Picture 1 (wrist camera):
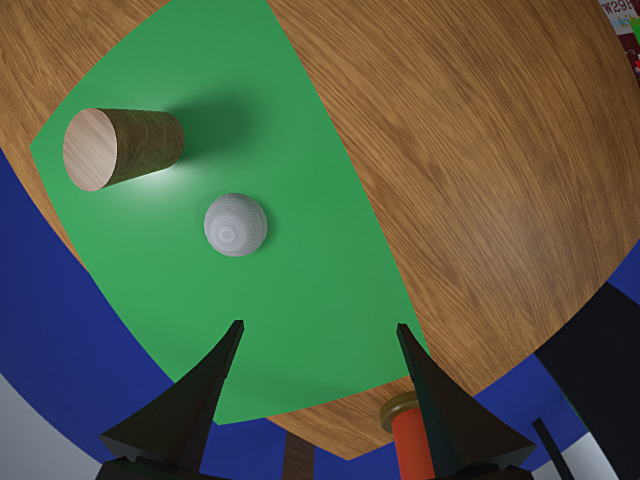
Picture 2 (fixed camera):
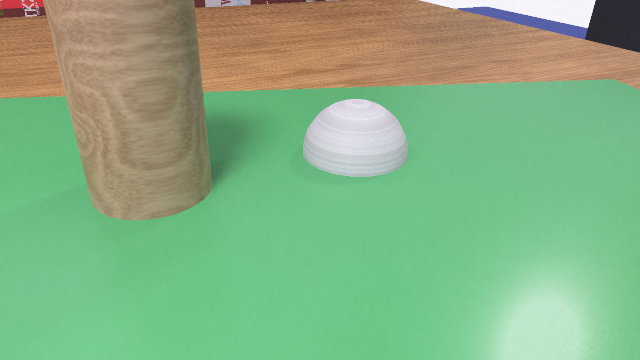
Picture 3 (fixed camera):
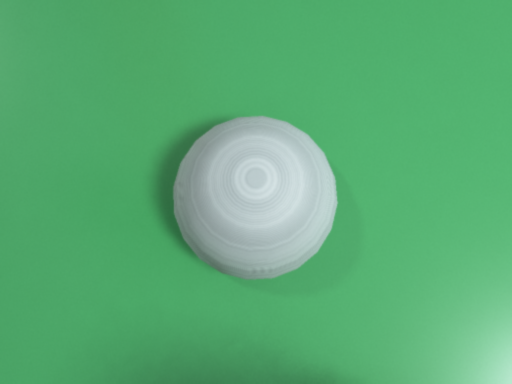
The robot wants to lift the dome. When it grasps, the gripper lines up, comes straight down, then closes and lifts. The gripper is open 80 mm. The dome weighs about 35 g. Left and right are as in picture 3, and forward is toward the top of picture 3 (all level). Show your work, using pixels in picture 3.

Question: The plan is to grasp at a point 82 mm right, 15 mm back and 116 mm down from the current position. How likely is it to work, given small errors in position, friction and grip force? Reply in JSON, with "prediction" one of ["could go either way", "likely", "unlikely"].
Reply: Open fingertips: [170, 103] and [388, 164]
Their height above the table: 17 mm
Way in: clear.
The fingers overlap it by 7 mm from their tips.
They meet a corner or a slope.
That's too steep for friction to hold.
Answer: {"prediction": "unlikely"}
